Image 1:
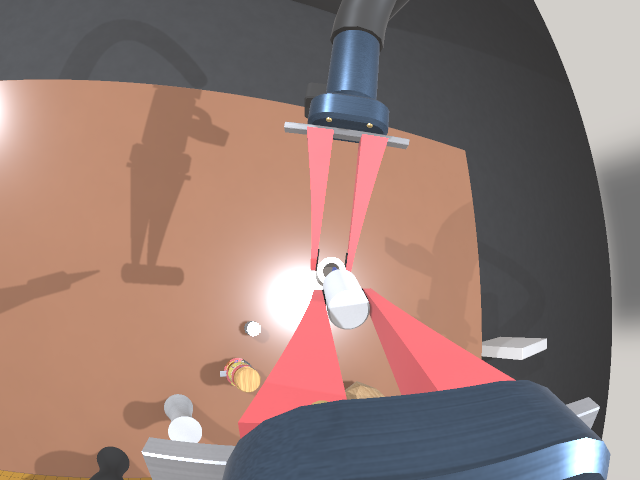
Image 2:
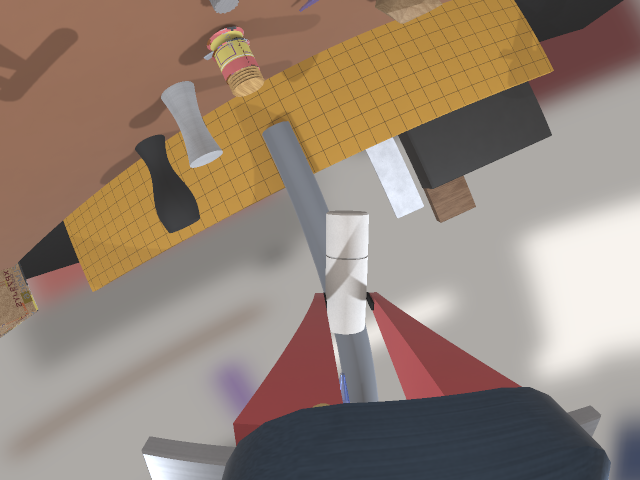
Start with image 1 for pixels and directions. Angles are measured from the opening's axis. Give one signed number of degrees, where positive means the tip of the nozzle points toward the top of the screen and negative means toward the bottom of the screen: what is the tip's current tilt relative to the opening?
19
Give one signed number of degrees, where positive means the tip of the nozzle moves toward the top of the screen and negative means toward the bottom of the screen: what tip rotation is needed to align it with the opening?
-19
